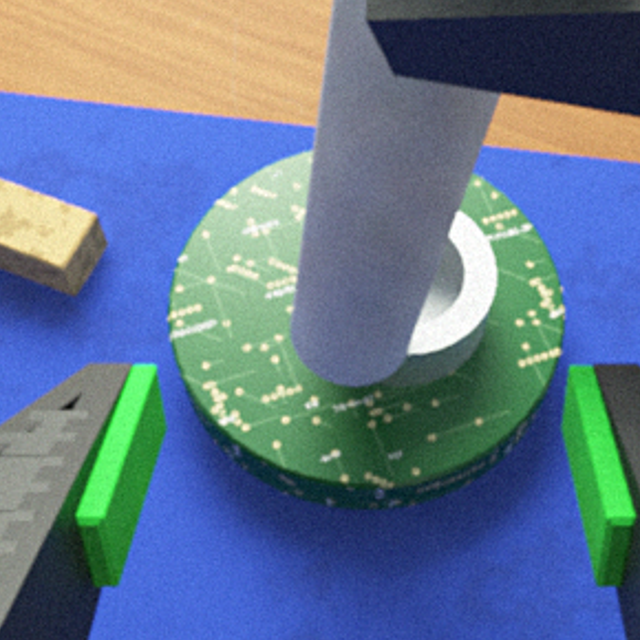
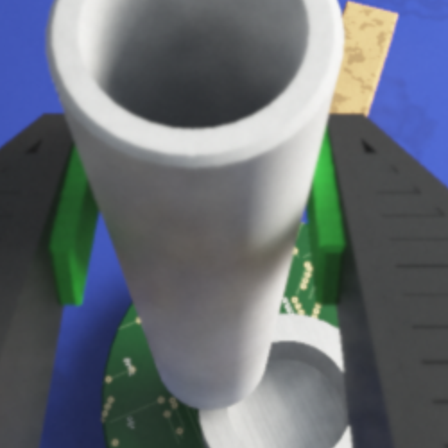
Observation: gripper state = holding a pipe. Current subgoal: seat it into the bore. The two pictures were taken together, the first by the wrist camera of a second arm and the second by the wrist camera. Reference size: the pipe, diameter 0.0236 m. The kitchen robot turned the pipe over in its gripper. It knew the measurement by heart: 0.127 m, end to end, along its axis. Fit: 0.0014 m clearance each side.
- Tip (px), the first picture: [350, 331]
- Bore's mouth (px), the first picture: [401, 270]
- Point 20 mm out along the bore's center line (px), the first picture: [406, 212]
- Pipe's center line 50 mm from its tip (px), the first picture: [390, 168]
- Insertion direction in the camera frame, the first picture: [-0.04, 0.41, 0.91]
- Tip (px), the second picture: [211, 353]
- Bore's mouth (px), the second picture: [289, 400]
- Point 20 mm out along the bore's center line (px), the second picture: [295, 371]
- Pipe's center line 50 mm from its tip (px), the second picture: [208, 290]
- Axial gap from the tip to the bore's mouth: 3.0 mm
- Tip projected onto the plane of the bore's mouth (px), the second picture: [211, 357]
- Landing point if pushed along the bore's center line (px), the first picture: [350, 338]

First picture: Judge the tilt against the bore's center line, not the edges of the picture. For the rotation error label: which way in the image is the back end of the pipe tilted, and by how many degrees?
Right, 7°

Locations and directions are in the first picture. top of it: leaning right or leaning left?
right

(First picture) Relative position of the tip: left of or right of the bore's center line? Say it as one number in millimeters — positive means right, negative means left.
-9.6

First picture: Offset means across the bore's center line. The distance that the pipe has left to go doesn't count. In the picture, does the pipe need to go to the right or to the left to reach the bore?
It needs to go to the right.

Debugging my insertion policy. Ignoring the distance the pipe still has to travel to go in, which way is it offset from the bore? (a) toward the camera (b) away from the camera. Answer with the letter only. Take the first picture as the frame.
a

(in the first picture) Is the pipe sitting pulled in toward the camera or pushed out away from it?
Pulled in toward the camera, 16.3 mm.

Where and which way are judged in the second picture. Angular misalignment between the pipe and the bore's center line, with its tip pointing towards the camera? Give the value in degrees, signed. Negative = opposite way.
-7

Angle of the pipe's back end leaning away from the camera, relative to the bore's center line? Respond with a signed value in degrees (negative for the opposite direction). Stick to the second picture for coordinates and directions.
-7
